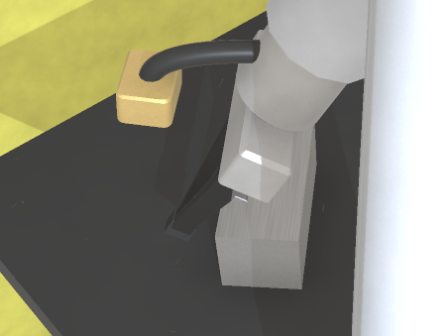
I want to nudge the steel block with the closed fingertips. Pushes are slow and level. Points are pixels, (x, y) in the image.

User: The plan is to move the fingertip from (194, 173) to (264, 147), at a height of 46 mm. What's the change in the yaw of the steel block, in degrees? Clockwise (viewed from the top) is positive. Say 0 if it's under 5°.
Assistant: 30
